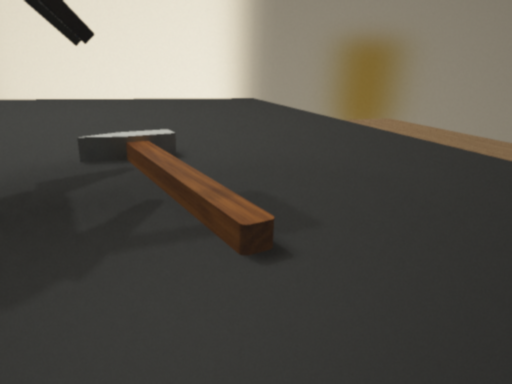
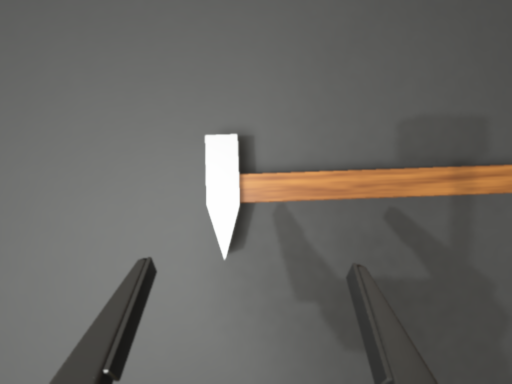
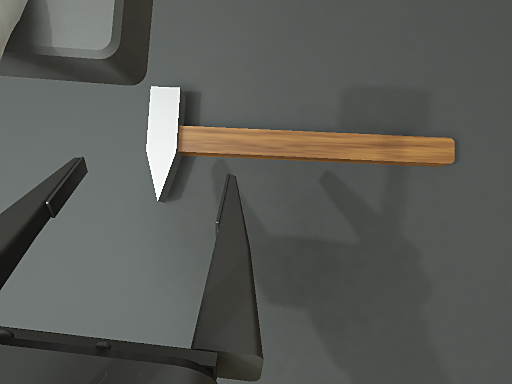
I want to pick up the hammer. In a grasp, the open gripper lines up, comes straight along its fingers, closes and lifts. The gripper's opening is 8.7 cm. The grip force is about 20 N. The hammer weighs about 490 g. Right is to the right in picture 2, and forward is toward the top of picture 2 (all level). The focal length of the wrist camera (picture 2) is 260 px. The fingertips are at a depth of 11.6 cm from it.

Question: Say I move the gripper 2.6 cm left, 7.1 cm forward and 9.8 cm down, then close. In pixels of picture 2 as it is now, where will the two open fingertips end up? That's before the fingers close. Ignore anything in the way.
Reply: (170, 154) and (274, 158)

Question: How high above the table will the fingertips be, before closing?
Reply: 2.1 cm

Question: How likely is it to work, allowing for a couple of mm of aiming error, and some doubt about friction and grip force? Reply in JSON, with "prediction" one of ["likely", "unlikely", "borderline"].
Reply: {"prediction": "likely"}
